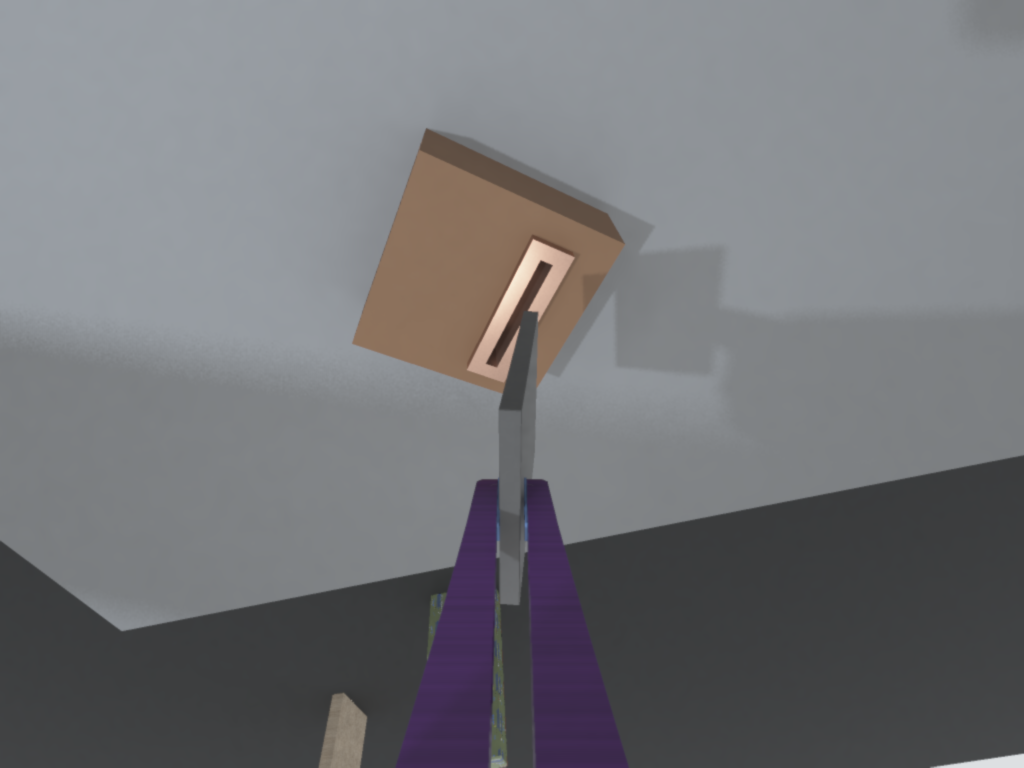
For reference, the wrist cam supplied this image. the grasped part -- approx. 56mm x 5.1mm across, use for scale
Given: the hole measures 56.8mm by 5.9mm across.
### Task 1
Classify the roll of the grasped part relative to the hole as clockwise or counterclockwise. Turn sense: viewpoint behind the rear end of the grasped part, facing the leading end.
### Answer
counterclockwise
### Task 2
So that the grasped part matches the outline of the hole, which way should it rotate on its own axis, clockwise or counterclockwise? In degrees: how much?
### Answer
clockwise, 25 degrees
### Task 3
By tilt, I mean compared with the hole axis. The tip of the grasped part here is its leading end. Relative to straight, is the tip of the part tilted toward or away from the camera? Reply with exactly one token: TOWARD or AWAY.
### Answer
AWAY
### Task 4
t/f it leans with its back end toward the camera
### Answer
true
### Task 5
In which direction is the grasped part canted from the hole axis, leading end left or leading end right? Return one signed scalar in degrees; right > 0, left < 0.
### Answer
7
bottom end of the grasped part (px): (529, 384)
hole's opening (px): (517, 317)
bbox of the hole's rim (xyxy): [485, 259, 553, 367]
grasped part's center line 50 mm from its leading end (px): (519, 454)
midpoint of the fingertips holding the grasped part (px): (512, 486)
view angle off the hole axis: 30 degrees
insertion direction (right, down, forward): [-0.06, -0.60, 0.80]
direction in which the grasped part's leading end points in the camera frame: [0.09, -0.39, 0.92]
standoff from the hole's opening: 48.1 mm
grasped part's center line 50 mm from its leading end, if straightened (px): (544, 486)
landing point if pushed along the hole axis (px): (520, 318)
